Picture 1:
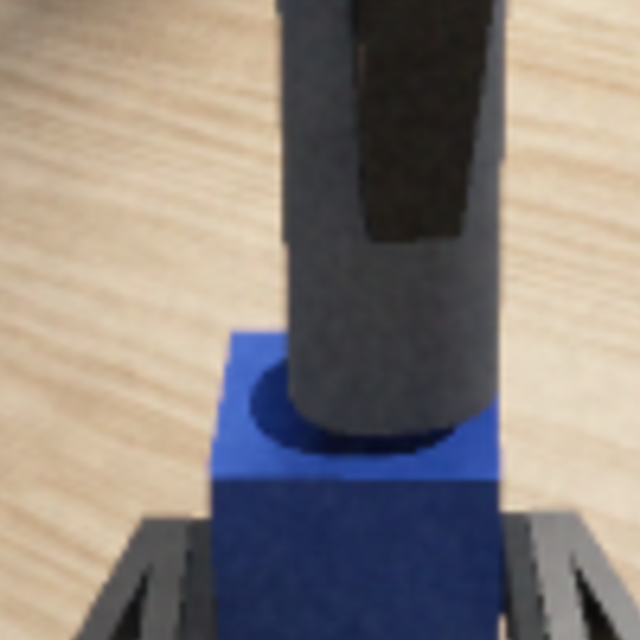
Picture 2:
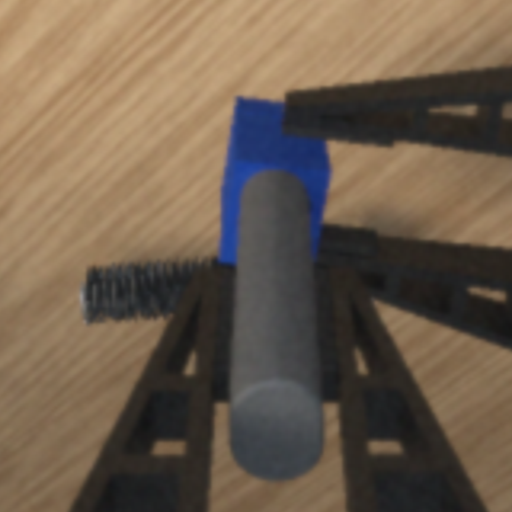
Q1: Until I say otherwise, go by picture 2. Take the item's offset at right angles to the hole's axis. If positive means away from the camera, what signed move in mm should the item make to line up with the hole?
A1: +3 mm

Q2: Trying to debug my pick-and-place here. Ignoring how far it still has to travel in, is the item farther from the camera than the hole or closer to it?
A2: Closer

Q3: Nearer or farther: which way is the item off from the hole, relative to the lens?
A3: Nearer

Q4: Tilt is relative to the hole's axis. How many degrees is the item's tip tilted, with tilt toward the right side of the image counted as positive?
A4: 2°

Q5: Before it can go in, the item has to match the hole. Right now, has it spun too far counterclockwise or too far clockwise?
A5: counterclockwise

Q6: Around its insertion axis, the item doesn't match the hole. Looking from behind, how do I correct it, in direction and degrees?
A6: Clockwise by 9°
